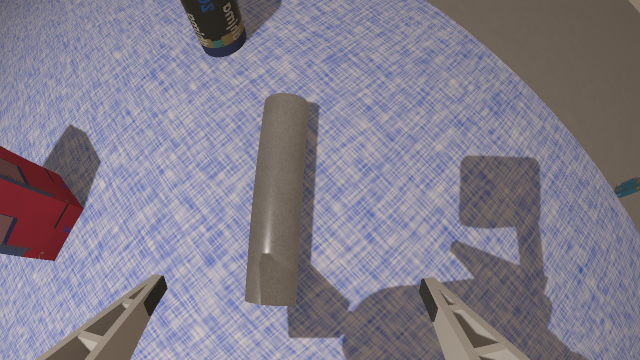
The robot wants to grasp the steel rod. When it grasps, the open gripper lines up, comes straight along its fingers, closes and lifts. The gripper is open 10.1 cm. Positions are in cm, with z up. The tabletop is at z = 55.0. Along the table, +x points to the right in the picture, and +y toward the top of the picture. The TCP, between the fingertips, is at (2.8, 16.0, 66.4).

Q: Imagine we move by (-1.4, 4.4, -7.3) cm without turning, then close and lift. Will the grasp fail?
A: Yes

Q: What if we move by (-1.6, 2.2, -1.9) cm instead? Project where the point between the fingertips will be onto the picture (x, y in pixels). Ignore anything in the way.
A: (256, 236)
